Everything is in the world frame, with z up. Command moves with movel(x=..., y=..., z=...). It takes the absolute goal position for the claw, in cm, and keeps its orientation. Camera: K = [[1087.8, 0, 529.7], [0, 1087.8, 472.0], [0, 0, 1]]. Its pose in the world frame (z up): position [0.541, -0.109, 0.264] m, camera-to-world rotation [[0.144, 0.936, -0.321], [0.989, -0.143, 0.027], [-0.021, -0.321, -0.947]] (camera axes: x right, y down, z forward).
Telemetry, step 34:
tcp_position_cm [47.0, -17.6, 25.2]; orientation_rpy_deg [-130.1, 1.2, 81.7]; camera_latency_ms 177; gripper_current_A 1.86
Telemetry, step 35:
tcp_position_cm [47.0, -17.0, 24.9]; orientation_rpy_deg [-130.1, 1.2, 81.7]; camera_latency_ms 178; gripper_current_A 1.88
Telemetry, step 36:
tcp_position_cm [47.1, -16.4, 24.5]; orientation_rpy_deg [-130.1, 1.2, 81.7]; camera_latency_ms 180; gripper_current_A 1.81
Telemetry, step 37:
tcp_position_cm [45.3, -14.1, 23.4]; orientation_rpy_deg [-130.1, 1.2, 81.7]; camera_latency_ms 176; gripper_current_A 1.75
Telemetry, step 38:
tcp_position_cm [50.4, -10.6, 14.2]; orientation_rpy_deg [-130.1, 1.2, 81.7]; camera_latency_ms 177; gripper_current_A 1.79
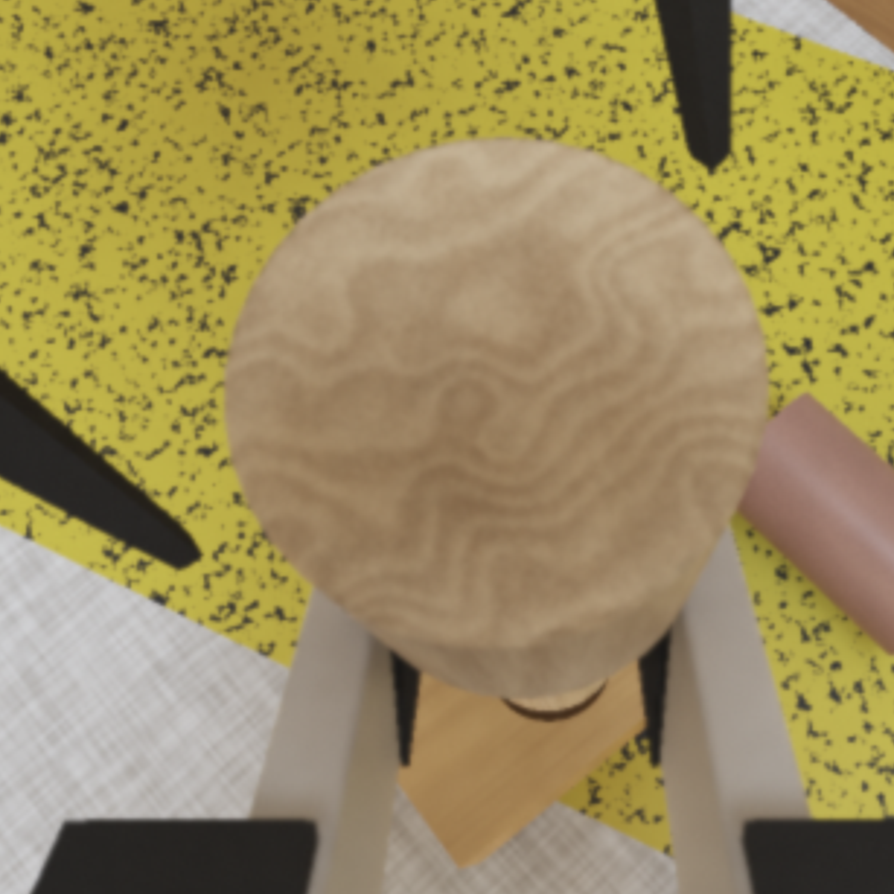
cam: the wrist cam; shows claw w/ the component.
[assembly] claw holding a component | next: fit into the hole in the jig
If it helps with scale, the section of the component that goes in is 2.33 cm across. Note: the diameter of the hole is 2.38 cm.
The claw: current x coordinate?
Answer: 50.4
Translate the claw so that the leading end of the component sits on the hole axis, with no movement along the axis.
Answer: movel(x=50.3, y=-10.6, z=14.2)
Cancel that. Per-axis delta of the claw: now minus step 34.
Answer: [3.4, 7.0, -11.0]
